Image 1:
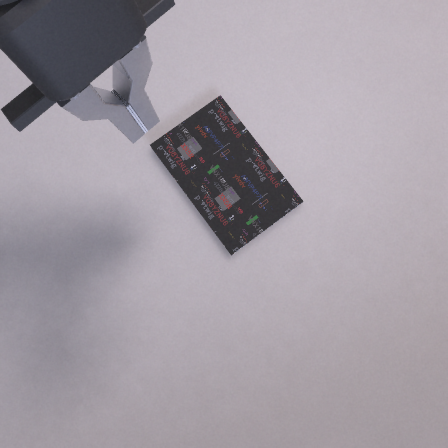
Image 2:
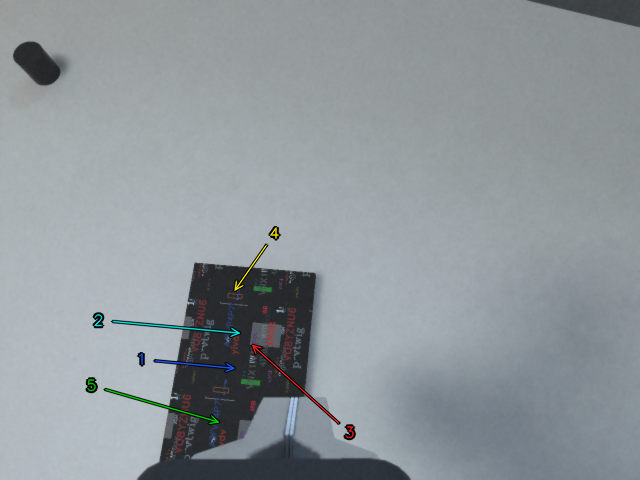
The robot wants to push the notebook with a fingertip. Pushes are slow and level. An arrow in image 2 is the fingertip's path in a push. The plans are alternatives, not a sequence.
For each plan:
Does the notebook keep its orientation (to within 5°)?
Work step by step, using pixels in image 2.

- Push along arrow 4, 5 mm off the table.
Center of mass: [242, 366]
Path: [266, 245] to [235, 289]
Looking along the push, its line passes 34 mm right of the center of mass.
Pushing on the right turns it counterclockwise.
Answer: No

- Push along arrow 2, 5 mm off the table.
Center of mass: [242, 366]
Path: [112, 321] to [239, 333]
Looking along the push, its line passes 21 mm left of the center of mass.
Pushing on the left turns it clockwise.
Answer: No
